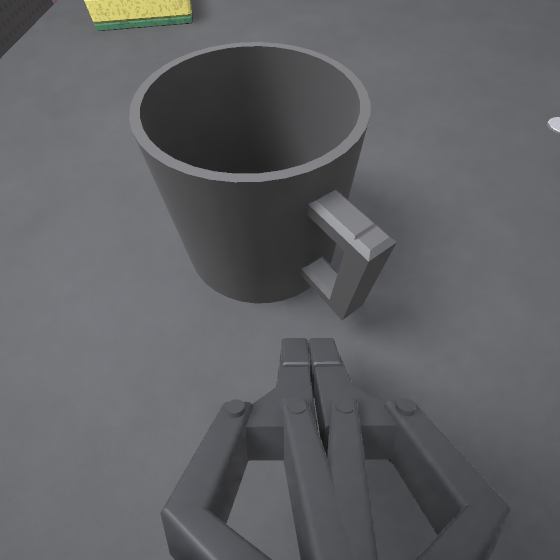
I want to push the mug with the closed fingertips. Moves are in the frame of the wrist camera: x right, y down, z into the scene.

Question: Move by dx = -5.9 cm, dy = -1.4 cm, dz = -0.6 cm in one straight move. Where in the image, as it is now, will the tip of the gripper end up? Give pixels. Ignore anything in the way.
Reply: [132, 318]

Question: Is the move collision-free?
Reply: Yes.
